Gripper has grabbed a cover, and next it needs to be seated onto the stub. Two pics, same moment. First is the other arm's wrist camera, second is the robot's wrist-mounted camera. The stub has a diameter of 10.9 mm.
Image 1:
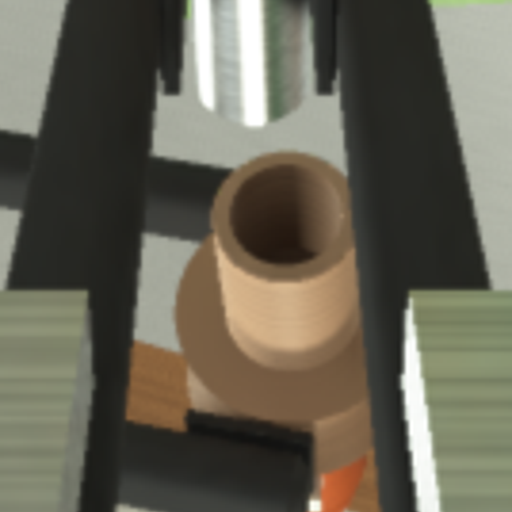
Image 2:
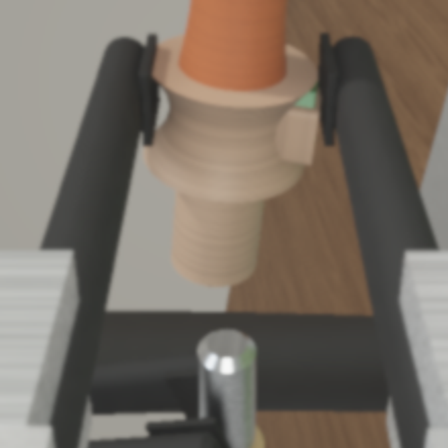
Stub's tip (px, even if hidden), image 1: [254, 89]
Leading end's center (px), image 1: [285, 214]
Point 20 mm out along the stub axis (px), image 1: [260, 205]
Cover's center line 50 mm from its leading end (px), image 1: [299, 401]
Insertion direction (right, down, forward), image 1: [-0.03, -0.67, -0.74]
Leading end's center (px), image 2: [213, 259]
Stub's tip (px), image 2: [226, 343]
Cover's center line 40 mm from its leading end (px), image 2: [233, 61]
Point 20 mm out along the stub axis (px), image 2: [225, 258]
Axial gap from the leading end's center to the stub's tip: 17.1 mm
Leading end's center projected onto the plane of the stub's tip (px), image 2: [214, 331]
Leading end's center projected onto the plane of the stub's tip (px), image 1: [283, 113]
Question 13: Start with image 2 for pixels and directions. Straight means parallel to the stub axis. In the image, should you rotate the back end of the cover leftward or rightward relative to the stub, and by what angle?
Leftward, 5.4°
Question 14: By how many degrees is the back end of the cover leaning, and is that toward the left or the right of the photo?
5.4°, toward the right.
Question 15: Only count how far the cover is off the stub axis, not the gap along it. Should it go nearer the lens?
Yes
